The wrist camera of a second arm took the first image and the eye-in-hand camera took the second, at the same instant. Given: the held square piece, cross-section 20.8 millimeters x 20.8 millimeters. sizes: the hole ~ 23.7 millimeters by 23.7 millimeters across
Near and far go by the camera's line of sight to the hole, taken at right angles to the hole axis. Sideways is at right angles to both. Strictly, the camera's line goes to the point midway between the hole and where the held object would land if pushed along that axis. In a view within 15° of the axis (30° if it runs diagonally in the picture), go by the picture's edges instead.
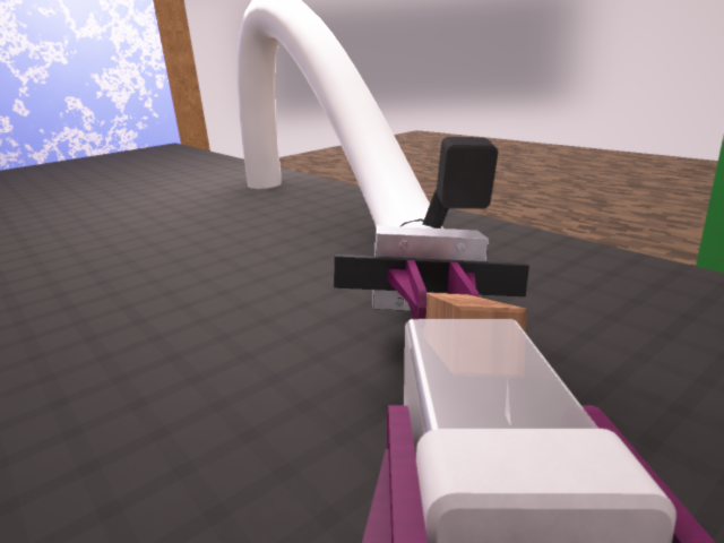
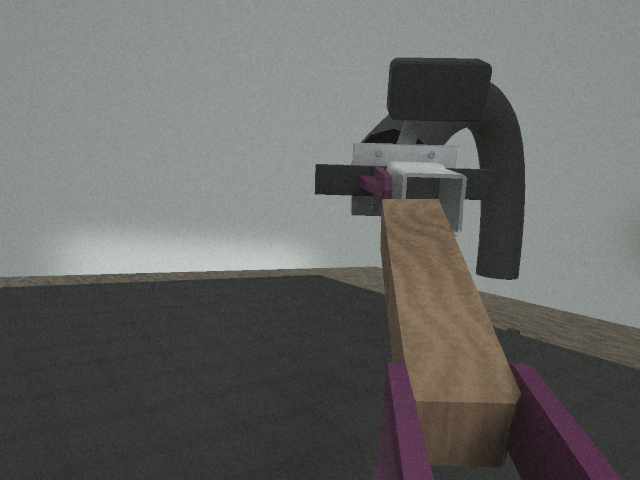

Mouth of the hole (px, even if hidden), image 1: [459, 371]
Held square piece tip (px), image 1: [491, 342]
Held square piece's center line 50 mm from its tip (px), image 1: [461, 325]
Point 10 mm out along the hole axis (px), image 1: [453, 354]
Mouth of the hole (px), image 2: [432, 205]
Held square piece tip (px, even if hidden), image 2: [408, 222]
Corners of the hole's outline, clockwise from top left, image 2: [407, 176], [462, 178], [457, 232], [403, 230]
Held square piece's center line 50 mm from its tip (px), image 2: [426, 299]
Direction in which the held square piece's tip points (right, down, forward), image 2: [0.06, -0.47, 0.88]
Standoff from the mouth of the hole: 26.1 mm
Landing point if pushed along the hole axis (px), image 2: [400, 211]
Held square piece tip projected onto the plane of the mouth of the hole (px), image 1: [514, 384]

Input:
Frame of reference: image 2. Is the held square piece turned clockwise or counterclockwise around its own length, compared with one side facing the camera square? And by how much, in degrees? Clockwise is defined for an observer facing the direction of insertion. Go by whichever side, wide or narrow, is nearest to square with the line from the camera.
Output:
Clockwise, 15 degrees

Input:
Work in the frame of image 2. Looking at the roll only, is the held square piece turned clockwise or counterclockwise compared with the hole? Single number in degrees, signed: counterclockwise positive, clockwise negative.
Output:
+3

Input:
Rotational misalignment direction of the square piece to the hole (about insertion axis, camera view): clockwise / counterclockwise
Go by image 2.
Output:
counterclockwise

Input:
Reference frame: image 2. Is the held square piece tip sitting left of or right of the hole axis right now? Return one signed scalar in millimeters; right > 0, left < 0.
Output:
-13.9

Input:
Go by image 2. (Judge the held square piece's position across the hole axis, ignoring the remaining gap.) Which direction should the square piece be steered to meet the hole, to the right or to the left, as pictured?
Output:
It should be steered to the right.

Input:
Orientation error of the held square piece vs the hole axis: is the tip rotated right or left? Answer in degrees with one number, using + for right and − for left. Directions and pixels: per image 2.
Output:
+1

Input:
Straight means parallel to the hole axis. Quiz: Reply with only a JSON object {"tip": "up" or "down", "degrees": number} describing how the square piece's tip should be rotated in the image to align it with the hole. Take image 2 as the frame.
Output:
{"tip": "down", "degrees": 15}

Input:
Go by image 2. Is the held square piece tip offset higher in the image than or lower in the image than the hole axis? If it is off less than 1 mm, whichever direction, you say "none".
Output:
Lower

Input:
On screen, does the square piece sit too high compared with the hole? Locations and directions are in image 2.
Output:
No

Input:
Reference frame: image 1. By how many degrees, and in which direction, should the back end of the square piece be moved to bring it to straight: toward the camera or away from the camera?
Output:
14°, toward the camera

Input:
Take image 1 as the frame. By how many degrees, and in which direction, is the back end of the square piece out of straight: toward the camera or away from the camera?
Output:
14°, away from the camera

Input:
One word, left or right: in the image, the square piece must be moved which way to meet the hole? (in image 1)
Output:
left

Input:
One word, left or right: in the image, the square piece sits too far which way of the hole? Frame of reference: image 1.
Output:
right
